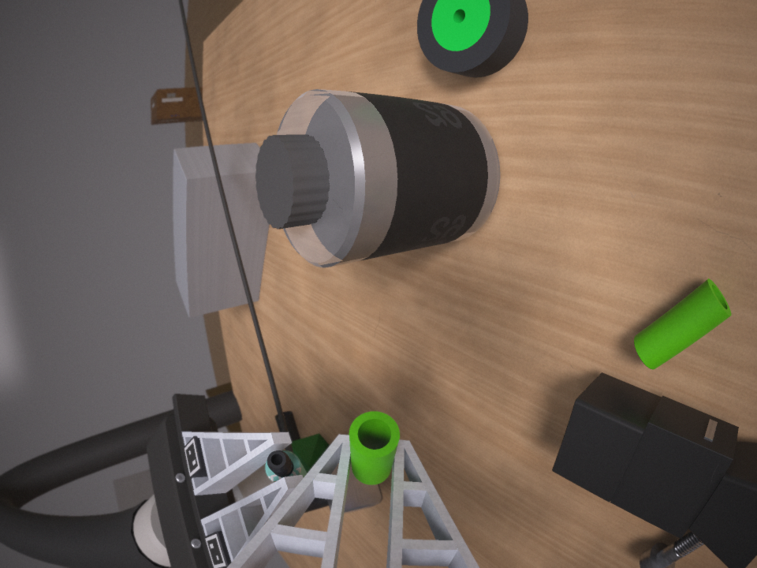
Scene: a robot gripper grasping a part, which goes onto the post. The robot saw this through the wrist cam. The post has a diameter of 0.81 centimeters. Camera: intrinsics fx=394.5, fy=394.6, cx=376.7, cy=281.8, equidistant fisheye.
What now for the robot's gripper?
Tilt the part's tail end 5.2° toward the bottom of the picture, pivoting on its leading end. Shift the part 31.8 mm left and 1.6 mm toward the top of the picture. Then guide it straight on.
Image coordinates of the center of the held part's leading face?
(371, 466)
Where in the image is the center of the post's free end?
(276, 459)
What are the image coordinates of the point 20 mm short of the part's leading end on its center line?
(373, 447)
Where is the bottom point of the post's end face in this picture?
(276, 468)
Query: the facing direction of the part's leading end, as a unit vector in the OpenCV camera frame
[-0.04, 0.68, 0.74]
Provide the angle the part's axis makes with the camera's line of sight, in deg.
15.9
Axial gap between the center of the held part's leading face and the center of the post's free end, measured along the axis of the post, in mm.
Can't tell exactly from nearly end-on: probably 3 to 18 mm. A look from the side would settle it.
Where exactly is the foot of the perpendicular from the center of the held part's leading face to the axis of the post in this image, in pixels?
(274, 456)
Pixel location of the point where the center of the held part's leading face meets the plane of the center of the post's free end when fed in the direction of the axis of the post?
(370, 469)
